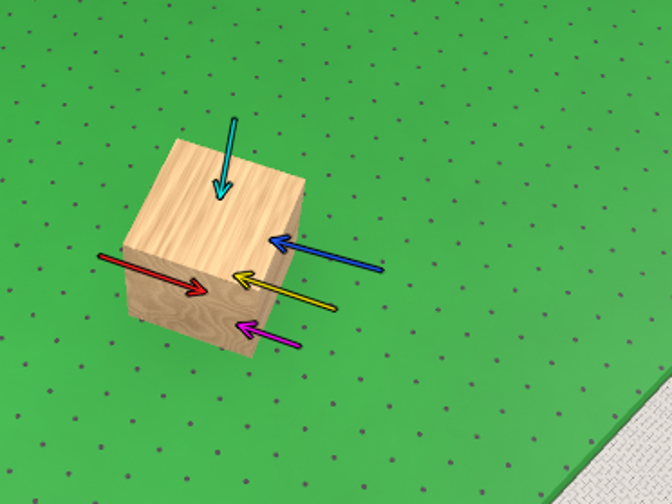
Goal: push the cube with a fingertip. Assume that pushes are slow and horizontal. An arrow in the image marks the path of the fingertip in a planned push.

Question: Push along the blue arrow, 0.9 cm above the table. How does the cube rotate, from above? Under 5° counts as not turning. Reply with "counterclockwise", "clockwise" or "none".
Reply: counterclockwise
